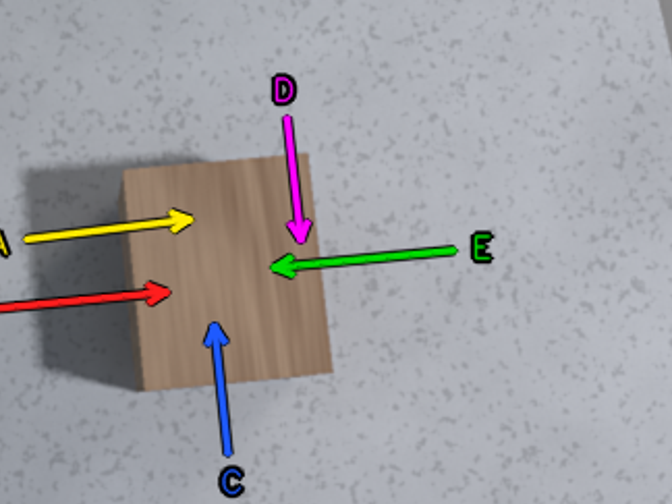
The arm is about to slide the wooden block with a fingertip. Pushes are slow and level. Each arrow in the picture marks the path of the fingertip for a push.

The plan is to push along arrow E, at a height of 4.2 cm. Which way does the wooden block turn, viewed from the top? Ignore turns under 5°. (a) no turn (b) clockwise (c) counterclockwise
a
